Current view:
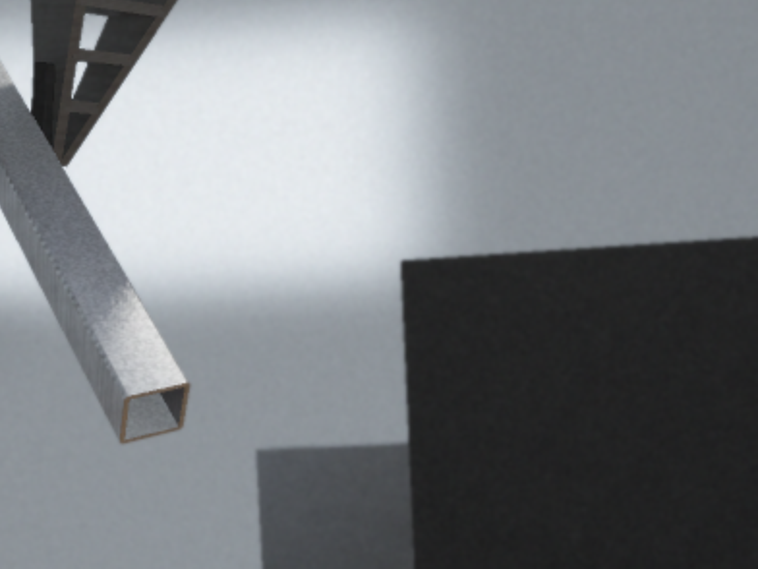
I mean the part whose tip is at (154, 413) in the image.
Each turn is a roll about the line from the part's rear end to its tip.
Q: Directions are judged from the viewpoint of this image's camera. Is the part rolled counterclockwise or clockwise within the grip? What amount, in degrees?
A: Counterclockwise, 12.7°
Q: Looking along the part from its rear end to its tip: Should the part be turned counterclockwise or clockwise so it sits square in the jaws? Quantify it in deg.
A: Counterclockwise, 12.7°
